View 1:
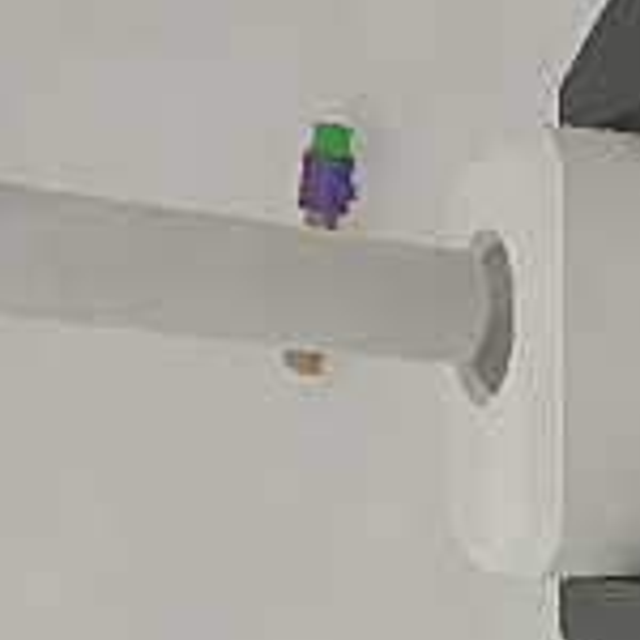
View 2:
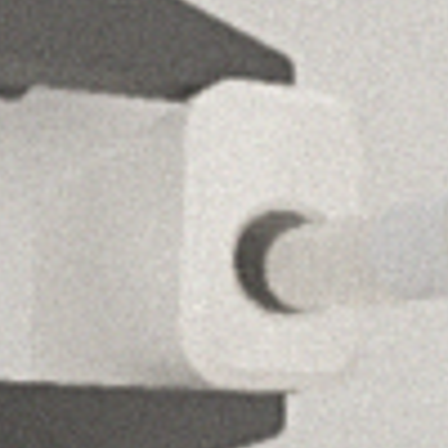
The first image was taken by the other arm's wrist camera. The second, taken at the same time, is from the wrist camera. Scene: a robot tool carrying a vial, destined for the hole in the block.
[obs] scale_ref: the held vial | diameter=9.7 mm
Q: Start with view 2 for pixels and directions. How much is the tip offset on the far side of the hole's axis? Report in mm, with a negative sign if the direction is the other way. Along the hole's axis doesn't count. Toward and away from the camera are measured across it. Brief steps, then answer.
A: View 2: tip at (303, 268), hole at (287, 261)
View 1: tip at (468, 309), hole at (482, 317)
Let g be the gap along the axis, d the offset away from view 2's camera, and s the offset downward in view 2
s ≈ 1.4 mm
In view 2 it looks 1.5 mm out along the axis: 0.38 g + 0.93 d - 0.01 s = 1.5
In view 1 it looks 1.2 mm out along the axis: 0.94 g + 0.31 d + 0.15 s = 1.2
Solving: g = 0.6 mm, d = 1.4 mm
Answer: 1.4

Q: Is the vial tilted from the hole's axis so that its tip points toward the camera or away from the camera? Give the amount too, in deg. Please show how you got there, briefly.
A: If it were straight, the vial would be seen about 23° from end-on
It's seen about 17° from end-on
Its back end leans 23 - 17 = 6° toward the camera, so its tip points away from the camera
Answer: Away, 6 degrees

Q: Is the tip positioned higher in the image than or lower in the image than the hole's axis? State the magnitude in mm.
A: Lower, 1.4 mm
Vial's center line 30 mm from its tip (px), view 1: (96, 262)
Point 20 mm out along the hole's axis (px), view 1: (237, 307)
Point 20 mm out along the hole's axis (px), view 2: (355, 241)
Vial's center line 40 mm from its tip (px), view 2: (422, 249)
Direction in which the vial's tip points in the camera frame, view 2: [-0.41, 0.00, 0.91]
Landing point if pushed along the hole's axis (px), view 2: (301, 269)
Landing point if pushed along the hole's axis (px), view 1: (475, 309)

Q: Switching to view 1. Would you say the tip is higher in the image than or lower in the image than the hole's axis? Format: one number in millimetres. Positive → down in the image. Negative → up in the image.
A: -0.6

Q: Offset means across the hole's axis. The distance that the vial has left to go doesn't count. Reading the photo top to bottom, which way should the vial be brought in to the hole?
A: Toward the bottom
